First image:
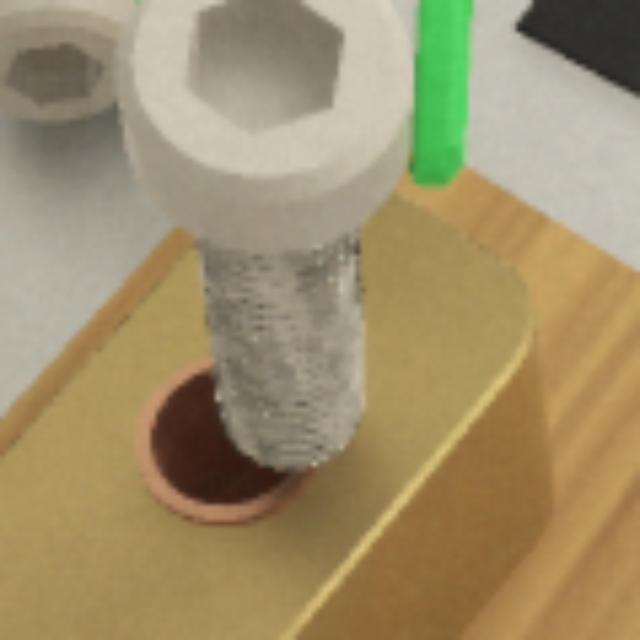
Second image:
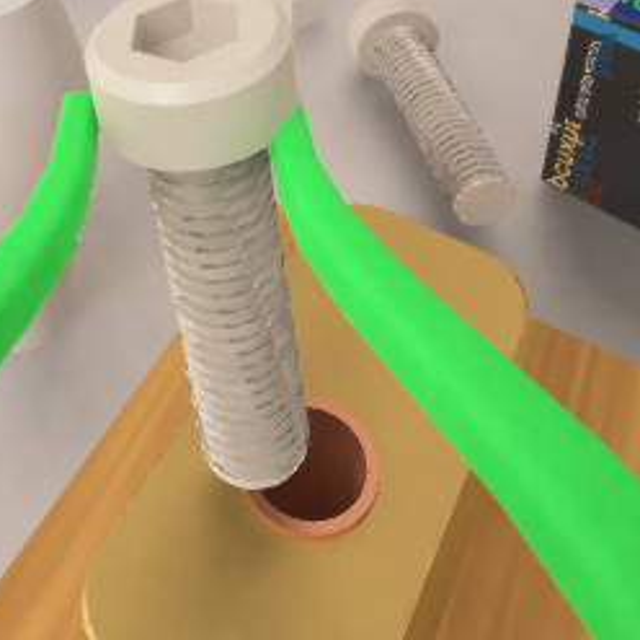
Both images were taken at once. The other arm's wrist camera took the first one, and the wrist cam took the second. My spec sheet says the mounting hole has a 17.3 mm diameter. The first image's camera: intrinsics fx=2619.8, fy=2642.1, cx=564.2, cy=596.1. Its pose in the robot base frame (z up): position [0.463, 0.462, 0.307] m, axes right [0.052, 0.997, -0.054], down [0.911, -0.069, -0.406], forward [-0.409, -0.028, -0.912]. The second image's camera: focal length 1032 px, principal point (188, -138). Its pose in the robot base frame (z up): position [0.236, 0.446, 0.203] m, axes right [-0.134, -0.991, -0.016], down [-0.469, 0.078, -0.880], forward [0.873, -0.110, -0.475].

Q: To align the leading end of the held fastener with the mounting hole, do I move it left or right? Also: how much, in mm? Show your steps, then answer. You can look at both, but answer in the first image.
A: Tip at (291, 404), mounting hole at (228, 435)
Gap along the axis ≈ 6.4 mm
Pushed straight in, it lands at (300, 432)
Its miss has a component of 68.8 px right
Scale that way ≈ 9.07 px/mm
Offset = 68.8 / 9.07 = 7.6 mm
Final answer: 7.6 mm left
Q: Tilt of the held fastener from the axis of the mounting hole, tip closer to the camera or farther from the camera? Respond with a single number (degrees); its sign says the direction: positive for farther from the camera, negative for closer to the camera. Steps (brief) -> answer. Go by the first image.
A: Tip at (291, 404)
50 mm back along its center line: (273, 183)
If it were straight, that would be at (209, 143)
The difference has a component of 55.0 px closer to the camera
At about 9.29 px/mm, that's 55.0 / 9.29 = 5.9 mm
Its tail end leans asin(5.9 / 50) = 7° that way, so its tip points farther from the camera
Final answer: +7
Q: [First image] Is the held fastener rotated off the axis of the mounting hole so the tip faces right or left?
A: Left
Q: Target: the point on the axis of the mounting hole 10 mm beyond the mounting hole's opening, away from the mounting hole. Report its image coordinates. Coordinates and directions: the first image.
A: (212, 391)
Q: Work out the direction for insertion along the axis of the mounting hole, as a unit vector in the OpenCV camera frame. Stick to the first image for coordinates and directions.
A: [0.05, 0.41, 0.91]
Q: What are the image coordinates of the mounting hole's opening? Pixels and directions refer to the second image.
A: (308, 461)
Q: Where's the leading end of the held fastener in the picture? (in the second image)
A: (256, 440)
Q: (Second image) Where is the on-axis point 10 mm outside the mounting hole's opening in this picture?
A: (311, 419)
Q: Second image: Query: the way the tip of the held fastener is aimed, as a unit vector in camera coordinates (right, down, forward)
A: [0.14, 0.90, 0.40]
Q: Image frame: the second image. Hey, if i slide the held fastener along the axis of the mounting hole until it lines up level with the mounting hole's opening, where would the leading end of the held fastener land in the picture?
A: (255, 466)
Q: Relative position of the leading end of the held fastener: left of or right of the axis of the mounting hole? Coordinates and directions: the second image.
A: Left
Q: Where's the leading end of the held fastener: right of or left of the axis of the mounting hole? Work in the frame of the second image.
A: Left
